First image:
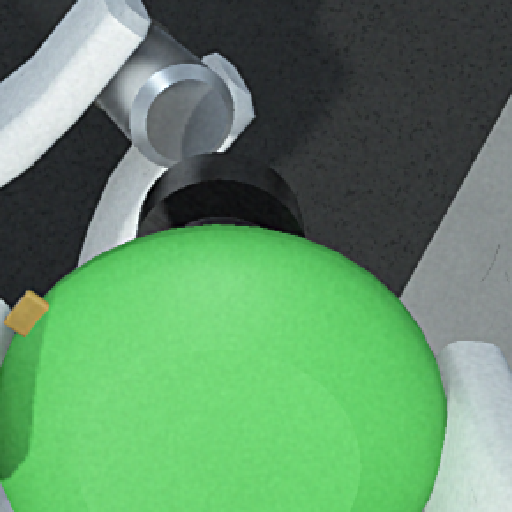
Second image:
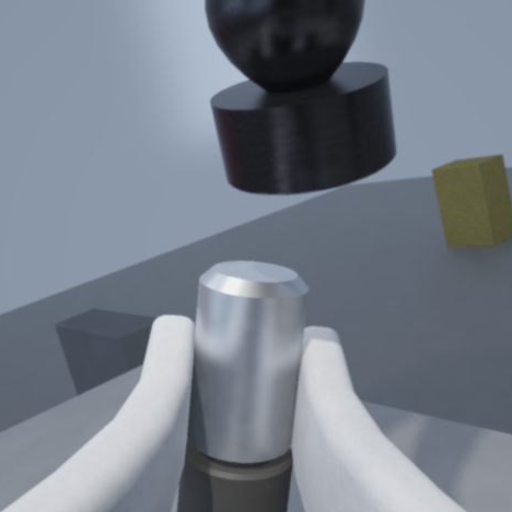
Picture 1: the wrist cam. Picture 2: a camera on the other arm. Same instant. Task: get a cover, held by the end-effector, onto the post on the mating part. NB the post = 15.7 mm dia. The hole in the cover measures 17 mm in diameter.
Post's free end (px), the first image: [186, 121]
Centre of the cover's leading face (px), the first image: [220, 228]
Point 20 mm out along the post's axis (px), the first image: [237, 170]
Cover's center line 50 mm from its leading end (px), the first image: [220, 446]
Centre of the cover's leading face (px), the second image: [310, 164]
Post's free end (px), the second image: [255, 271]
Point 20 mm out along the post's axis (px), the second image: [269, 129]
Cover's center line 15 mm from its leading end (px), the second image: [291, 44]
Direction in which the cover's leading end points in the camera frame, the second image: [0.18, 0.89, 0.42]
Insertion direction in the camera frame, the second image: [-0.10, 0.97, 0.21]
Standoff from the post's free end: 0.0164 m
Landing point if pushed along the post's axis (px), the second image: [296, 288]
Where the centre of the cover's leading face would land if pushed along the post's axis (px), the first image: [181, 183]
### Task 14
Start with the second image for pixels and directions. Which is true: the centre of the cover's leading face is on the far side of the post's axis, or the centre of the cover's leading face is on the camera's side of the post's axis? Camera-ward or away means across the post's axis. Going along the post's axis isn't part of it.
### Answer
Camera's side
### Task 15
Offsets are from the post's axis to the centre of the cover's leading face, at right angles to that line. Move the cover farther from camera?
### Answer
Yes
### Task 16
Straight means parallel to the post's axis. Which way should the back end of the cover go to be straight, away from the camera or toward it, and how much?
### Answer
Away from the camera, 13.6 degrees.
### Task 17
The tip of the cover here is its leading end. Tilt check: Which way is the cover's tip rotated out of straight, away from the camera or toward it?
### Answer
The tip is rotated 13.6° away from the camera.
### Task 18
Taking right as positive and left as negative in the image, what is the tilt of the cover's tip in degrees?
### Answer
15.3°
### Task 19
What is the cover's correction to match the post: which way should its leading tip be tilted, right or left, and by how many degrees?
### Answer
Left, 15.3 degrees
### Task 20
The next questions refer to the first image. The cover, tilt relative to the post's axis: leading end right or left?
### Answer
Right
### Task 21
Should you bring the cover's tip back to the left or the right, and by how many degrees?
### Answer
The left, 20.3°
